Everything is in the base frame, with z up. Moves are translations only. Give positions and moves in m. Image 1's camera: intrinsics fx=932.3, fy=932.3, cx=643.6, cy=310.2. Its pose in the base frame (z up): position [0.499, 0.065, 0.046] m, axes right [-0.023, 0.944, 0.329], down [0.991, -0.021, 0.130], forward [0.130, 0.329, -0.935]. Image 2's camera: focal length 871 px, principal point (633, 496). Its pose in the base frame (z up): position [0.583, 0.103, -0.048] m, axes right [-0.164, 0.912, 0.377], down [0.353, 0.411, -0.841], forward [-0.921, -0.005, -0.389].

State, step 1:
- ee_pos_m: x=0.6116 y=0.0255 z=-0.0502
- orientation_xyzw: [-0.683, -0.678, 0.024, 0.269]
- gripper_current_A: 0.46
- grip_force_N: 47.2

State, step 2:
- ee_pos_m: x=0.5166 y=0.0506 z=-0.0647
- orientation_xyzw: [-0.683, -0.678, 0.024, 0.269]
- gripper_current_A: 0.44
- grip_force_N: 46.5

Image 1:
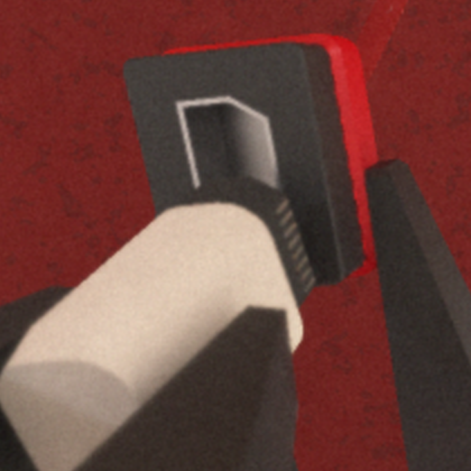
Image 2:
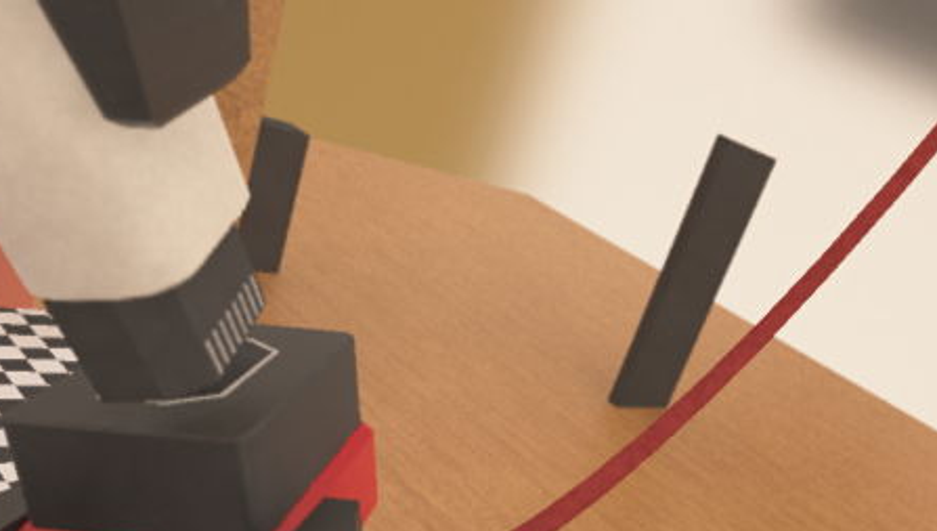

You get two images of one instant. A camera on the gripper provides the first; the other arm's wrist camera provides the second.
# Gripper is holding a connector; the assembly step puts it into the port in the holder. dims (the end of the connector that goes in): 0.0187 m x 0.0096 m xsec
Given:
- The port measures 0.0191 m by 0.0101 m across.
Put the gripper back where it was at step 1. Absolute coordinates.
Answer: x=0.6116 y=0.0255 z=-0.0502
